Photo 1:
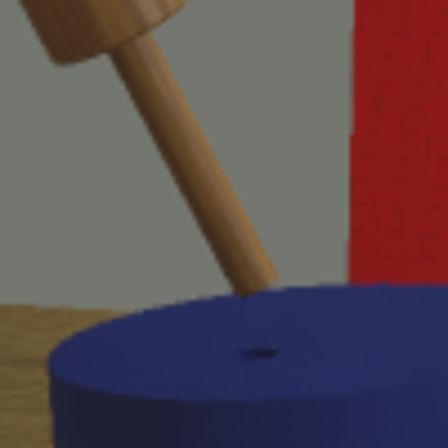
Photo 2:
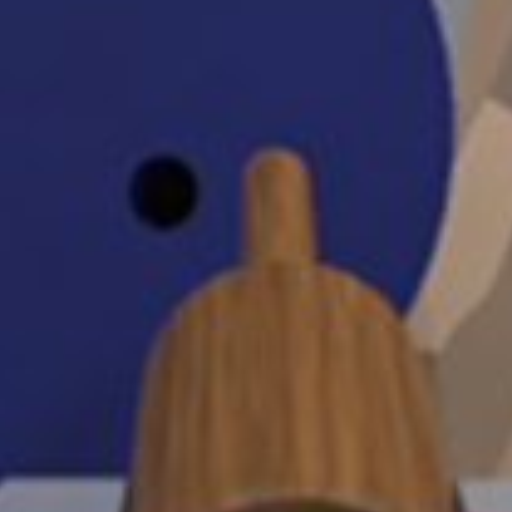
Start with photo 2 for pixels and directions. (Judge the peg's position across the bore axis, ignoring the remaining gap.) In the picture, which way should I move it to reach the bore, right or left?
left
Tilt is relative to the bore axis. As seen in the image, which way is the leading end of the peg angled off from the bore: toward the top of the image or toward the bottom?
top
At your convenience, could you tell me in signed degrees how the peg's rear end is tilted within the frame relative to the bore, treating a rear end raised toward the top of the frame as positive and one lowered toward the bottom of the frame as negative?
-23°
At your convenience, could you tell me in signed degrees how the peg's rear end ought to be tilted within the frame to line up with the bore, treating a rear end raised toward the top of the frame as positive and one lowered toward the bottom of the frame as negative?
+23°
